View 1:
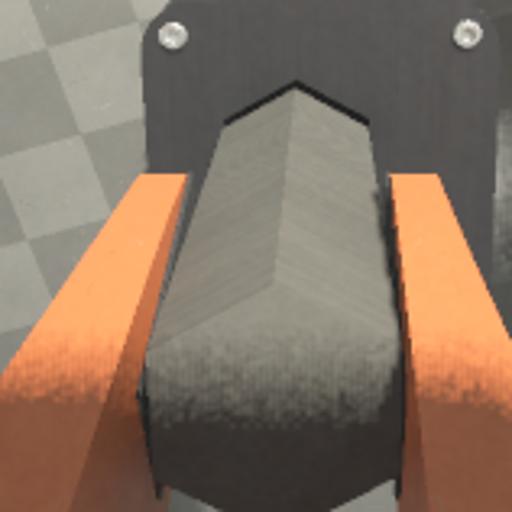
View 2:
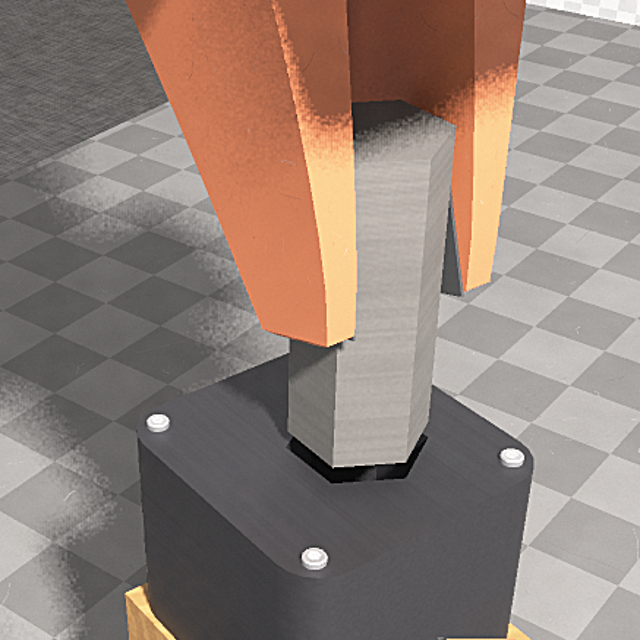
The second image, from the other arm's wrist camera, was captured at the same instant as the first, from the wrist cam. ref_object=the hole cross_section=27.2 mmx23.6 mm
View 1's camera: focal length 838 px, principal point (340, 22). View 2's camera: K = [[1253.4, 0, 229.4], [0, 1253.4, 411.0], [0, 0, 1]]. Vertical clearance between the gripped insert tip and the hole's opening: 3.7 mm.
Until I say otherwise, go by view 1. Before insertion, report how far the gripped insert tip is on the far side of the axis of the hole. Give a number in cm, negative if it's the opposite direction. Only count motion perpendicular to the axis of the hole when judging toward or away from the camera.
0.00
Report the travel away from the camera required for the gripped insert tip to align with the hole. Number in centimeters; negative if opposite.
0.00
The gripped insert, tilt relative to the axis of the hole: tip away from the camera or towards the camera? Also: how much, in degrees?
1.1° away
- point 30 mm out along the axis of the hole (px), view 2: (364, 304)
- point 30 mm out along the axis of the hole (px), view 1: (286, 248)
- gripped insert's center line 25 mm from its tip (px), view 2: (364, 312)
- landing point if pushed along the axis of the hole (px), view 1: (297, 158)
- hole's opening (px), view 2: (357, 442)
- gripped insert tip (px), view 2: (358, 426)
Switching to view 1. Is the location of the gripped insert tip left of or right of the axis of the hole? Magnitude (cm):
0.00 cm
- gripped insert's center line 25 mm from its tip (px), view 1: (290, 240)
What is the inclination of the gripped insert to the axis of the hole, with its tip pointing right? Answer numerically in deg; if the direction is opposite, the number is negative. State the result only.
-0.7
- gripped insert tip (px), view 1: (296, 167)
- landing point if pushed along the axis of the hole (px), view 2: (357, 442)
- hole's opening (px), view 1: (297, 158)
